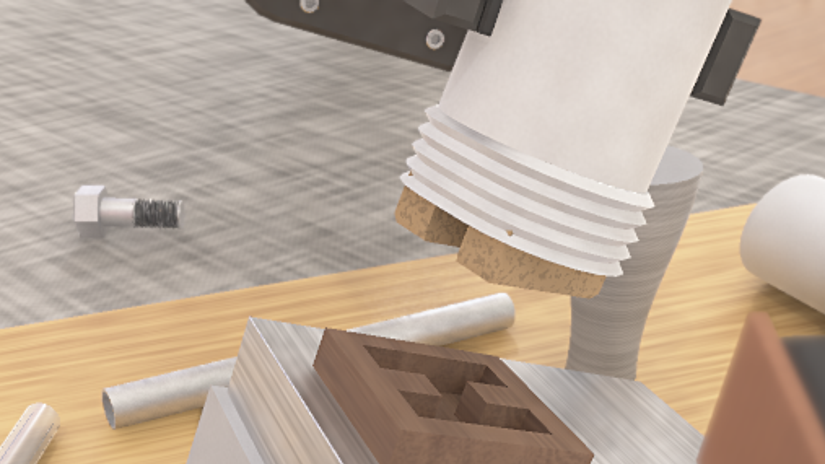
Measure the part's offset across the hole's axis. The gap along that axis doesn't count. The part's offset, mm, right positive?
-2 mm
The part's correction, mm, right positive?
2 mm
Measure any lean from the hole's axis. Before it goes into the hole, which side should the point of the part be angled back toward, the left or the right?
It should be angled back toward the right.
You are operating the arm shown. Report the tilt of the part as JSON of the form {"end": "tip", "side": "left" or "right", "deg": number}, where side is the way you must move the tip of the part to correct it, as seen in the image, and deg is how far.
{"end": "tip", "side": "right", "deg": 2}
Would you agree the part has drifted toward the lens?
No
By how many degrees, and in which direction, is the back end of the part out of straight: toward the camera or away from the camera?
2°, away from the camera
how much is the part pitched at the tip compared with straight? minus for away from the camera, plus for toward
+2°
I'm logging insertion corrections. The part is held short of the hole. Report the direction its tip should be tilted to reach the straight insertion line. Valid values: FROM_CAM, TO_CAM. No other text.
FROM_CAM
